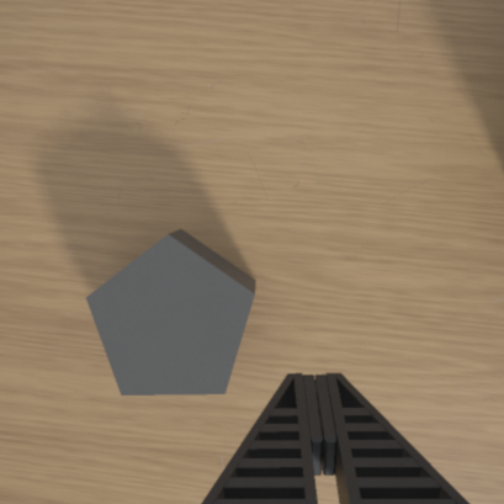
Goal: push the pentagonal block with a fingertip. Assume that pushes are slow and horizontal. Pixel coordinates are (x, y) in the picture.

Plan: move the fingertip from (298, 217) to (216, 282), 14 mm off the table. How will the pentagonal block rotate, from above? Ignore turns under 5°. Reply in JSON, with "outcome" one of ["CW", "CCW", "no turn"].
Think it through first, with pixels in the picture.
In the picture, it goes mostly left.
The center of mass is at (177, 313).
The push's line passes through the center of mass.
Pushing left, through the center of mass, slides it with almost no turn.
Answer: {"outcome": "no turn"}
